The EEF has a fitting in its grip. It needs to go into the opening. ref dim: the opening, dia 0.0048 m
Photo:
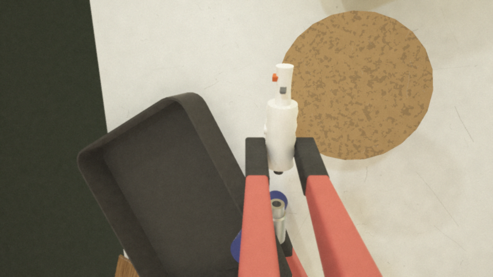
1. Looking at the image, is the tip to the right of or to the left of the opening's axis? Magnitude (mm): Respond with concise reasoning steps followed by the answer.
Tip at (278, 172), opening at (276, 203)
Gap along the axis ≈ 23.1 mm
Pushed straight in, it lands at (276, 211)
Its miss has a component of 0.1 px left
Scale that way ≈ 2.02 px/mm
Offset = 0.1 / 2.02 = 0.0 mm
Answer: 0.0 mm

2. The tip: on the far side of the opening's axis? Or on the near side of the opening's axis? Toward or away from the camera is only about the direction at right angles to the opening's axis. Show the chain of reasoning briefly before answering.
Tip at (278, 172), opening at (276, 203)
Gap along the axis ≈ 23.1 mm
Pushed straight in, it lands at (276, 211)
Its miss has a component of 7.3 px to the near side
Scale that way ≈ 1.34 px/mm
Offset = 7.3 / 1.34 = 5.4 mm
Answer: Near side
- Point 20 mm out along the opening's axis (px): (278, 171)
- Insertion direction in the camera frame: [0.00, 0.88, 0.48]
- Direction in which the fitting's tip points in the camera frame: [0.00, 0.88, 0.48]
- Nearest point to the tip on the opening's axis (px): (278, 165)
